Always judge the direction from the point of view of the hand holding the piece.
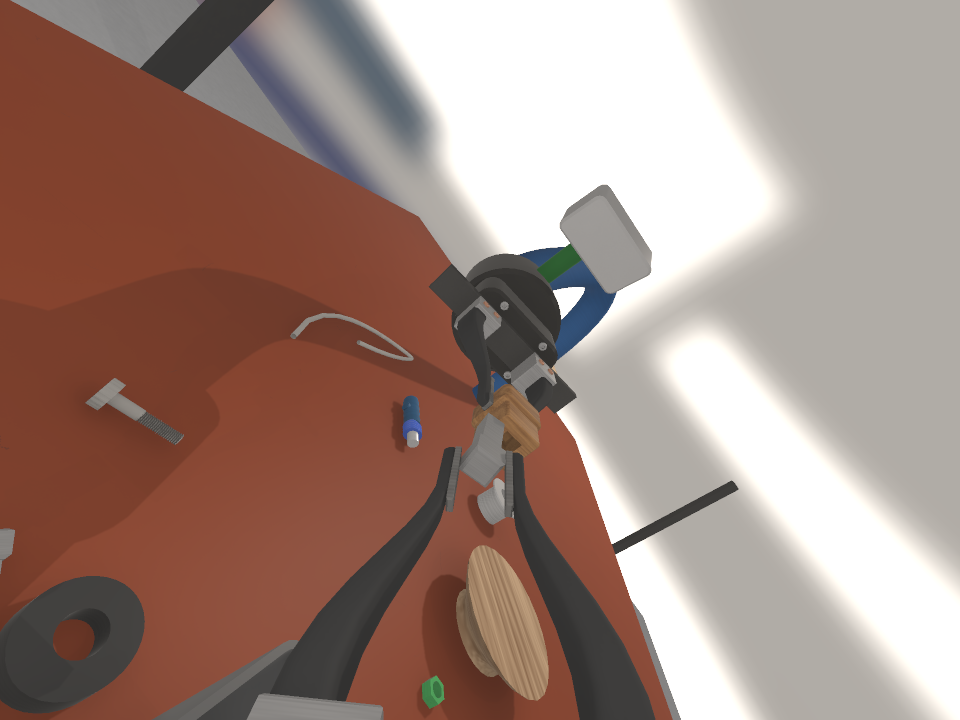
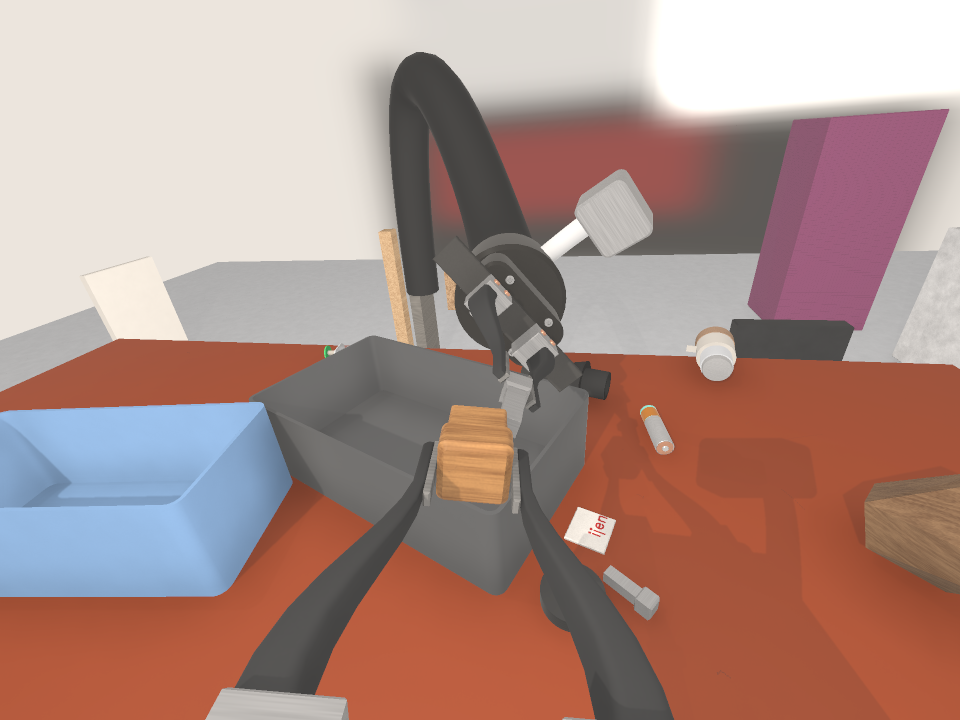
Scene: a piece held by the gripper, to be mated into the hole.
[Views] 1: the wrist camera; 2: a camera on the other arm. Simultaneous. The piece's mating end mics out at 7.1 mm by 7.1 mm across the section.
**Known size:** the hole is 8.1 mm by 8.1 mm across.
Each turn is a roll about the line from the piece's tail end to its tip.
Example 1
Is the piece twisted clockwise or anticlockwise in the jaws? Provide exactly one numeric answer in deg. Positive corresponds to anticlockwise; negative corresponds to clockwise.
-31.6
